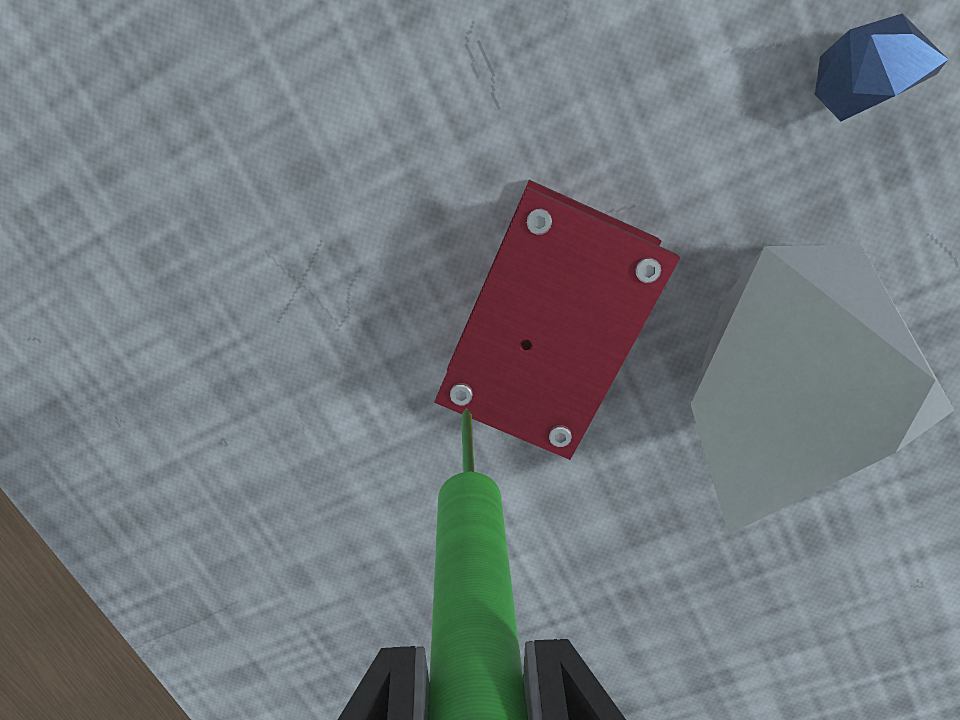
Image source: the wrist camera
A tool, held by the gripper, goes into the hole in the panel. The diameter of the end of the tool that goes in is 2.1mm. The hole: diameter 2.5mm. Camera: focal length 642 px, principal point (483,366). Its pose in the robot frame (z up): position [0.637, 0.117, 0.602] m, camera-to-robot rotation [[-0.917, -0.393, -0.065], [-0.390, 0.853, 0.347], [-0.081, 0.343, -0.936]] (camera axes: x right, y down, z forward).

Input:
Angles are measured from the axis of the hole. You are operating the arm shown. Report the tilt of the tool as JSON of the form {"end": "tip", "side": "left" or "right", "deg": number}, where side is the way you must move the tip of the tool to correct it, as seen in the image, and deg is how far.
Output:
{"end": "tip", "side": "right", "deg": 7}
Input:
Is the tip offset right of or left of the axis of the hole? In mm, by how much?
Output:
left, 11.3 mm
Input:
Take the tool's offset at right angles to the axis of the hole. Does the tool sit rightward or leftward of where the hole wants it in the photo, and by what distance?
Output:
Leftward, 11.3 mm
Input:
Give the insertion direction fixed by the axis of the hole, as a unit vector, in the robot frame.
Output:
[0.00, 0.00, -1.00]
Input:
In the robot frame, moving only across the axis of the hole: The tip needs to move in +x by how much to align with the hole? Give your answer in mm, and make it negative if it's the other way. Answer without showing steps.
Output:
-8.5
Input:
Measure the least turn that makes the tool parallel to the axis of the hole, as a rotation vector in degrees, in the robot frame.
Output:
[-2, 7, 0]
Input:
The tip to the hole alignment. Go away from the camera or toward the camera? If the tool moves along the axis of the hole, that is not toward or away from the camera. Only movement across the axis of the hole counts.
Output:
toward
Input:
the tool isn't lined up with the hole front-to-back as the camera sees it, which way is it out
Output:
back, away from the camera
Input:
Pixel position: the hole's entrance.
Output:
(526,345)
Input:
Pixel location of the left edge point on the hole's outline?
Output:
(521,345)
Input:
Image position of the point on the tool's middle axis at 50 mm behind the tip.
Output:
(471,552)
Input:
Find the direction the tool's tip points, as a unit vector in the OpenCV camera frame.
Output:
[-0.04, -0.36, 0.93]
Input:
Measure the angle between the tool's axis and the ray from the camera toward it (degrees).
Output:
25 degrees
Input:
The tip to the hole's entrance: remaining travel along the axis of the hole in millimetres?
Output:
22.0 mm
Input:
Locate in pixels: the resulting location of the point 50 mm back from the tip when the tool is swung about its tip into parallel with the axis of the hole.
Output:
(430,548)
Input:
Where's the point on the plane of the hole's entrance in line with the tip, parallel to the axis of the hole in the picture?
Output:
(475,373)
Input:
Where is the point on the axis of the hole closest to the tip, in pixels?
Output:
(524,378)
